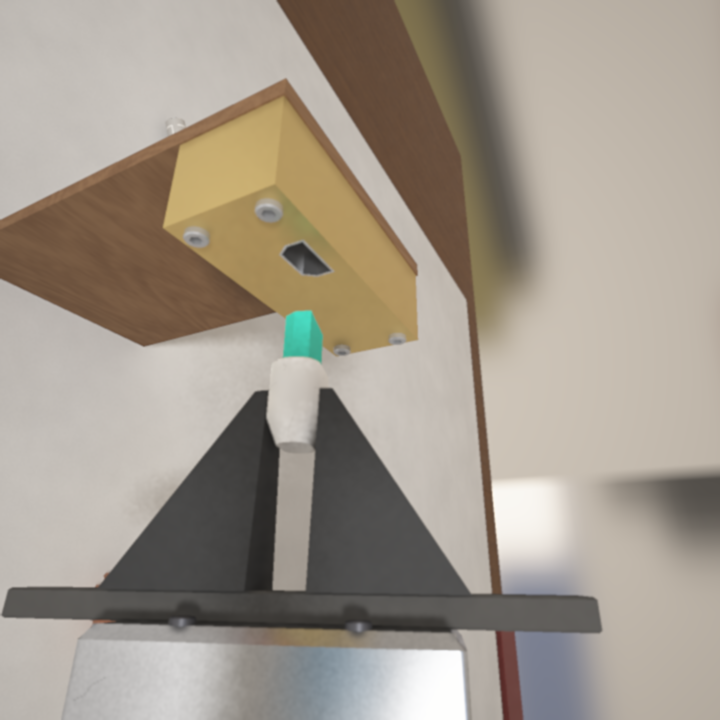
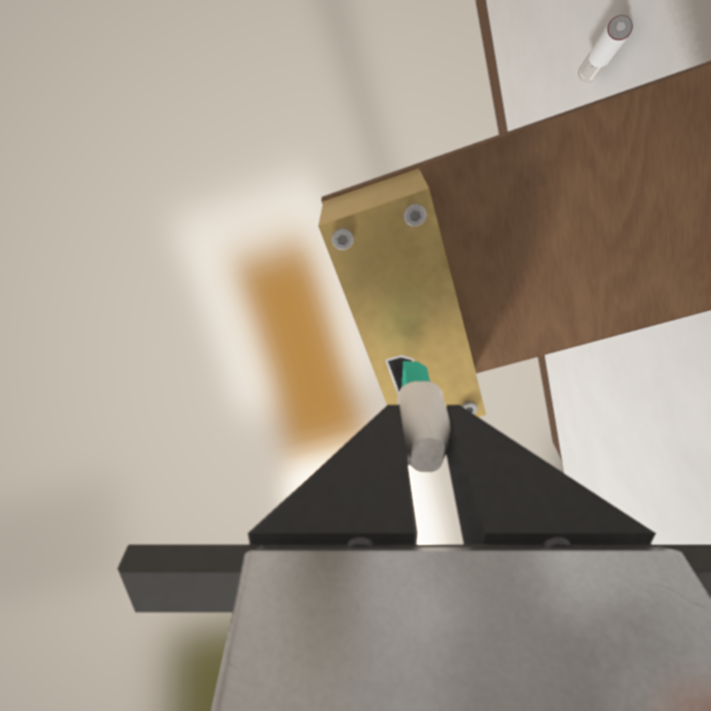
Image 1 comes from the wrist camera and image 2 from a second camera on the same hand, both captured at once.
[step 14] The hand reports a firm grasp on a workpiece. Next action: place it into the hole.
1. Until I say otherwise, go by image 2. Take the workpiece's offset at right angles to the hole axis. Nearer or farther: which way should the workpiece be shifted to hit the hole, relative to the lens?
Farther
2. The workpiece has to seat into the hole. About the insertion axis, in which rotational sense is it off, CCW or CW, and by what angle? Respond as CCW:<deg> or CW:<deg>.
CW:19
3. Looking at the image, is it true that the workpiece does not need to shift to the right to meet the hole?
Yes
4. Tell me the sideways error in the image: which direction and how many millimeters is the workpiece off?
Right, 2.8 mm
